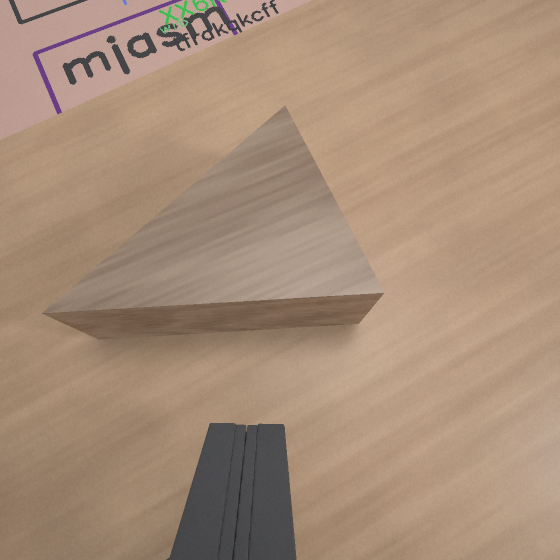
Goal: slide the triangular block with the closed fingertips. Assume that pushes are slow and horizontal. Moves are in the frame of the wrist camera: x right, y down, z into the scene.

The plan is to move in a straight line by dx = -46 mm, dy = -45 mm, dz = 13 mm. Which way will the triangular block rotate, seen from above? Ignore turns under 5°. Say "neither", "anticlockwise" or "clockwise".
clockwise

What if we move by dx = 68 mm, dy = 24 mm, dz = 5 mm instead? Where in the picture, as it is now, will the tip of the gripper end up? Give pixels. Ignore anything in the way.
(527, 532)
